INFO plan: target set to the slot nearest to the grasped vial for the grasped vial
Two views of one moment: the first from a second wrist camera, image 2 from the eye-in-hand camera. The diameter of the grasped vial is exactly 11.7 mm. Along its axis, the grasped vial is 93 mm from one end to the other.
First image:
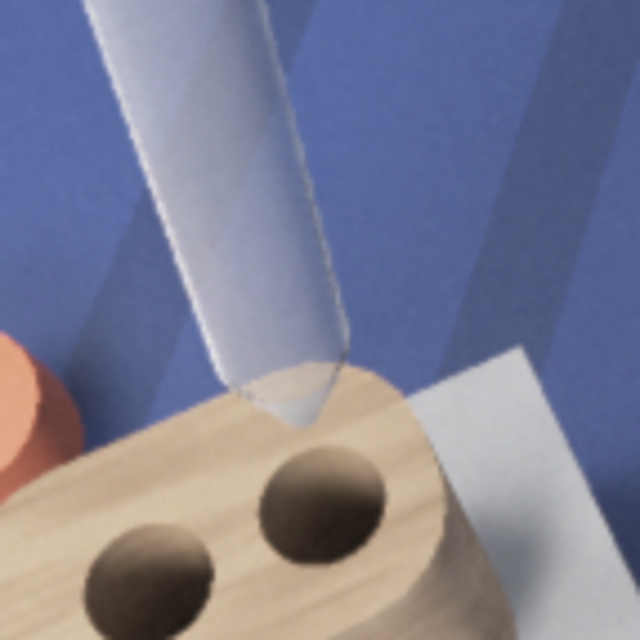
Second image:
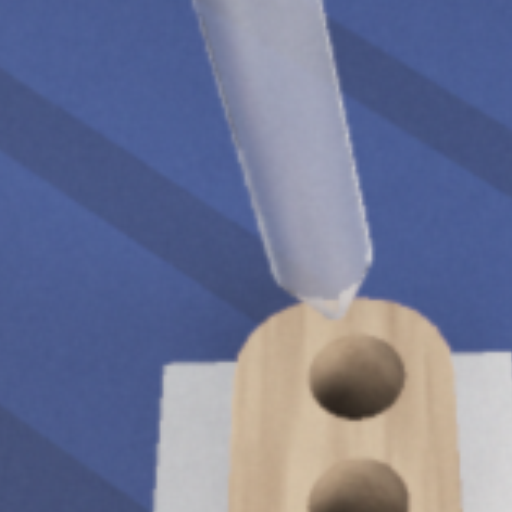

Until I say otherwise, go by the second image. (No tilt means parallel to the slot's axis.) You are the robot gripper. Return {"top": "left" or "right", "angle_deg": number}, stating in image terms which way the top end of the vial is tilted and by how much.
{"top": "left", "angle_deg": 8}
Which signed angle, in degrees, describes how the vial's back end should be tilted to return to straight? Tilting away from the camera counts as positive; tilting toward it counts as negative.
-7°
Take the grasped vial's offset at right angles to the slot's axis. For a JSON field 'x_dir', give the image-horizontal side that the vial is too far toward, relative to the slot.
left
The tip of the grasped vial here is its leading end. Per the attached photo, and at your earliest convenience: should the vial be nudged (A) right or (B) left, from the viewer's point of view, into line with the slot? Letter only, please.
A
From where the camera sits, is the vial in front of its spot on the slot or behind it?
behind
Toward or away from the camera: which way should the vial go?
Toward the camera
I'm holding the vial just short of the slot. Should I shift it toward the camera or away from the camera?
I should shift it toward the camera.
